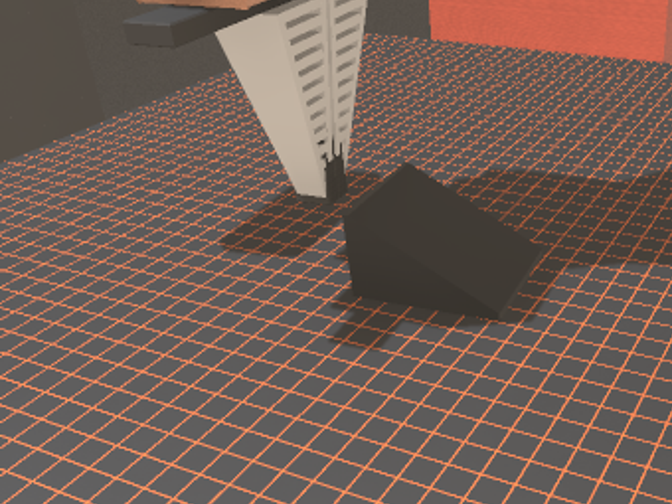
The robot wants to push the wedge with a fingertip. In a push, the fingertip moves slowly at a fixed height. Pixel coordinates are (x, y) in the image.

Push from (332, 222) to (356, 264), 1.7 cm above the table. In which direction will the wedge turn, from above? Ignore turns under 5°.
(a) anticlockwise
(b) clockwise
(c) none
a
